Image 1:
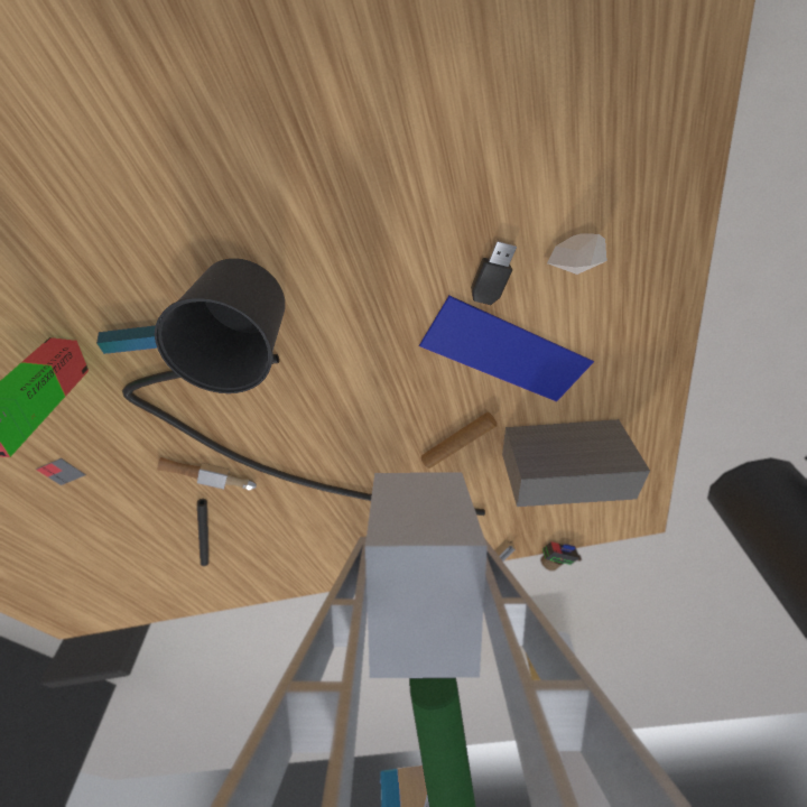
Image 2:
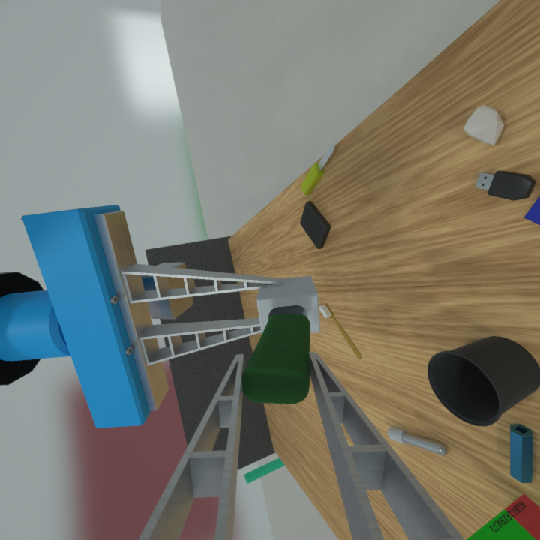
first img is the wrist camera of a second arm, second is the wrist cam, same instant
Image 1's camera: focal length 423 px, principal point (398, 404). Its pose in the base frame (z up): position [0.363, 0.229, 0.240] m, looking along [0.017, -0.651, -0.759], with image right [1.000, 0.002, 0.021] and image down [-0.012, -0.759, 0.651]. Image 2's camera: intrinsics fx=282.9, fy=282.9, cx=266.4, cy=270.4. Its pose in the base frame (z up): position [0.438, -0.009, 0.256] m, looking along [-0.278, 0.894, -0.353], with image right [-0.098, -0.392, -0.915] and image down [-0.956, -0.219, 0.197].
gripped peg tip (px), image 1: (431, 672)
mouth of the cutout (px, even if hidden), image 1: (420, 622)
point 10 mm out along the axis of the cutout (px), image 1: (420, 655)
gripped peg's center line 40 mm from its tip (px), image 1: (451, 800)
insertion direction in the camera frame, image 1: [-0.01, -0.96, -0.27]
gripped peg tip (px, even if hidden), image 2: (288, 324)
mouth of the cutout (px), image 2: (288, 316)
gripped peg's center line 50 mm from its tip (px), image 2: (276, 377)
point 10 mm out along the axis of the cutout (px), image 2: (288, 325)
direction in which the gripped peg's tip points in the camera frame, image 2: [0.16, -0.15, 0.98]
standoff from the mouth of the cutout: 15.5 mm
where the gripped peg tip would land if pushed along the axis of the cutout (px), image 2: (287, 311)
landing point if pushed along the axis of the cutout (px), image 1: (432, 622)
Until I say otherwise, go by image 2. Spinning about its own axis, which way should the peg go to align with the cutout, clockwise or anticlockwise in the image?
It should go anticlockwise.
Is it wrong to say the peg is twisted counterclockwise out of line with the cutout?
Yes
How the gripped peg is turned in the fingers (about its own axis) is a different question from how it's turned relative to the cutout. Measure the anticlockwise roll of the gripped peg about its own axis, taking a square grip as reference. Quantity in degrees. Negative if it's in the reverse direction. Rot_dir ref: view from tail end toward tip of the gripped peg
2.7
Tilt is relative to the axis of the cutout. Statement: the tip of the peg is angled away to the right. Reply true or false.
true
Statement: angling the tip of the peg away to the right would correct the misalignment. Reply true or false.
false
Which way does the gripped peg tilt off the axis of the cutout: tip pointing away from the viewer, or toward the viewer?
away
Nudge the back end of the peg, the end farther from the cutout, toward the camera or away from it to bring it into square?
Away from it
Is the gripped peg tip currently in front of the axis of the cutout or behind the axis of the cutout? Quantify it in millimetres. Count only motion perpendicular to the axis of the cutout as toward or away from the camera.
in front, 2.9 mm
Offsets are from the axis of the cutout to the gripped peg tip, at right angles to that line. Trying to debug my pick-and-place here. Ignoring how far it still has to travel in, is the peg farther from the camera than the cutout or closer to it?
Closer
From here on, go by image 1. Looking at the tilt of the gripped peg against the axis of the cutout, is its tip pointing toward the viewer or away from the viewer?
away
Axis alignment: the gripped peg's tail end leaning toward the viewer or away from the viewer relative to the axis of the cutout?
toward
